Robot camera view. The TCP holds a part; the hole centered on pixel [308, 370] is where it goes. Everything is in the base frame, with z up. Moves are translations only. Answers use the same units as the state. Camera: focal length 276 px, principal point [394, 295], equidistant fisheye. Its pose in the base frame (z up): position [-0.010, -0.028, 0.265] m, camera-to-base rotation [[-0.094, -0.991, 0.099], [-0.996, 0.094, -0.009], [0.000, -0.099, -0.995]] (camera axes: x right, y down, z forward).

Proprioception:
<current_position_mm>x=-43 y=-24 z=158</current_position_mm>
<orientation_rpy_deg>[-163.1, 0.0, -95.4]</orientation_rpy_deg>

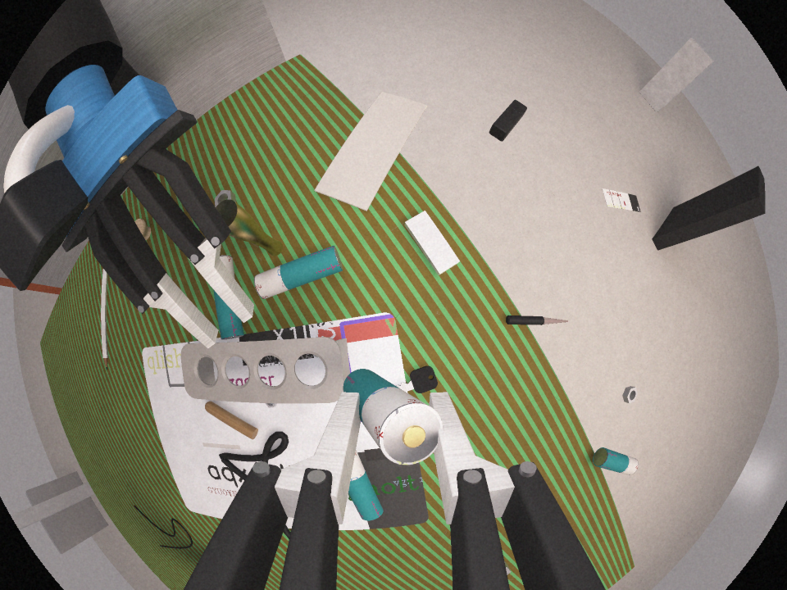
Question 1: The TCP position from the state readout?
x=-43 y=-24 z=158
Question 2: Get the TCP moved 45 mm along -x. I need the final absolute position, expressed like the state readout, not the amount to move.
x=-88 y=-24 z=158
